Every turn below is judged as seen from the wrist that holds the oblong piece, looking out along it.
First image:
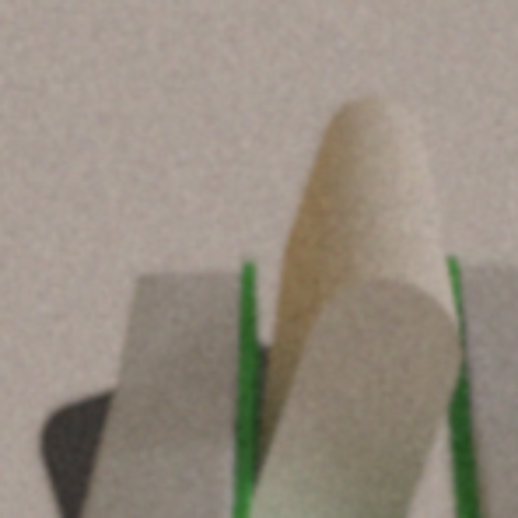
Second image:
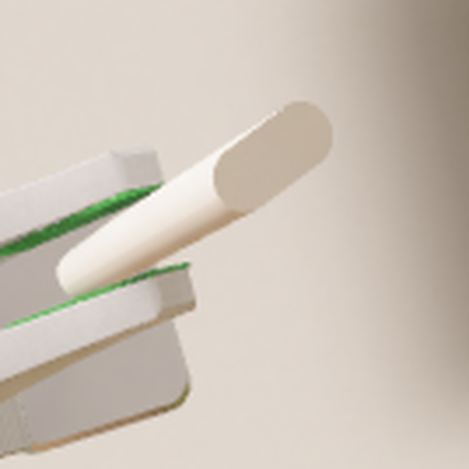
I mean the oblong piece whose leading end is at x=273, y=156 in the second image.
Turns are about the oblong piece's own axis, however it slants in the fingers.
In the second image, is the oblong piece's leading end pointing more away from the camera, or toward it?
Toward
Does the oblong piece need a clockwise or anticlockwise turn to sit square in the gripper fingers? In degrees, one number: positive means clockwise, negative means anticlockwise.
-20
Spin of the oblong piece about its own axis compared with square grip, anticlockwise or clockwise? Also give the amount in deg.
20° clockwise
